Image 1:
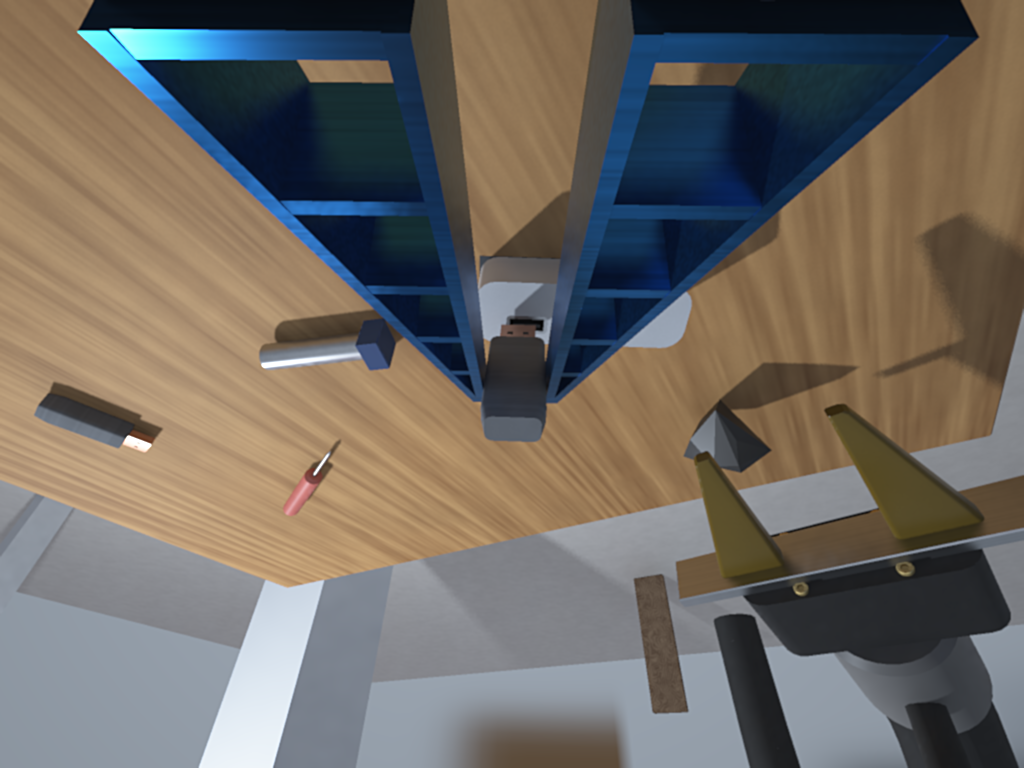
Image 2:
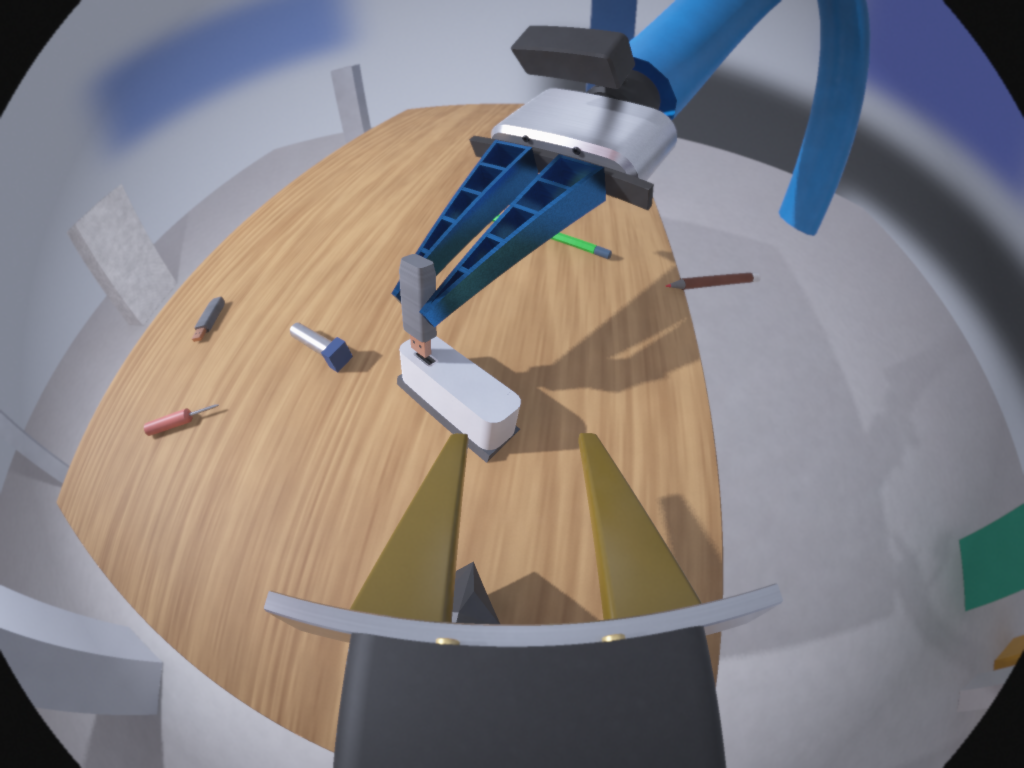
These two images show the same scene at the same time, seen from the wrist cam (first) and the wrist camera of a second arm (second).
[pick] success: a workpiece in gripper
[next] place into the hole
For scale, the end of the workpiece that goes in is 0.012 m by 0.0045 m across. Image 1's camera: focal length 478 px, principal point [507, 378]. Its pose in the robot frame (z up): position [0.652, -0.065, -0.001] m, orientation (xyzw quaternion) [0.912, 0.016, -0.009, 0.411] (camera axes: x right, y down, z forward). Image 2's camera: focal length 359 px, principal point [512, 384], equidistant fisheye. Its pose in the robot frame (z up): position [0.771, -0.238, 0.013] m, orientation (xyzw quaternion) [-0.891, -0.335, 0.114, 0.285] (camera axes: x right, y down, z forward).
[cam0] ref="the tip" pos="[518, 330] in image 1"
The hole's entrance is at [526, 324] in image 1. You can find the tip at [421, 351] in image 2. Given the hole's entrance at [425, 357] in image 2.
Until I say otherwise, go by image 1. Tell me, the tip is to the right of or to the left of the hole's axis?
Left
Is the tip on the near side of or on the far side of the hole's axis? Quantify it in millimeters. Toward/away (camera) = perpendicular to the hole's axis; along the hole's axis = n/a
Far side, 0.5 mm
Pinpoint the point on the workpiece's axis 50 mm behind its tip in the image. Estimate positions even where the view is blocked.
[512, 425]
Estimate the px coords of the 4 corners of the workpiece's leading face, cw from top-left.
[501, 324], [535, 325], [535, 336], [501, 335]
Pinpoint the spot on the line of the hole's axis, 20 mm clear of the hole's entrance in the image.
[527, 355]
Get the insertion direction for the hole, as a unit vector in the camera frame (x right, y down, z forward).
[0.02, -0.59, 0.81]
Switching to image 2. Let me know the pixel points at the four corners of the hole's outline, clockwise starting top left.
[414, 353], [421, 349], [436, 361], [429, 365]
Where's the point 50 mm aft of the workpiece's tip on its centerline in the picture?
[417, 263]
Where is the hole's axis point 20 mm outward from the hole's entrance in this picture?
[424, 326]
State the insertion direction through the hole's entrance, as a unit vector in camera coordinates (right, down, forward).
[-0.13, 0.70, 0.70]
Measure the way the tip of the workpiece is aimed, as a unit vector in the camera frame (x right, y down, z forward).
[-0.11, 0.71, 0.69]
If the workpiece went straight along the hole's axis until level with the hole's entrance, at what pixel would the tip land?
[421, 355]
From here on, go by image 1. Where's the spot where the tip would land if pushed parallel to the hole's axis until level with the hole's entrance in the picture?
[518, 326]
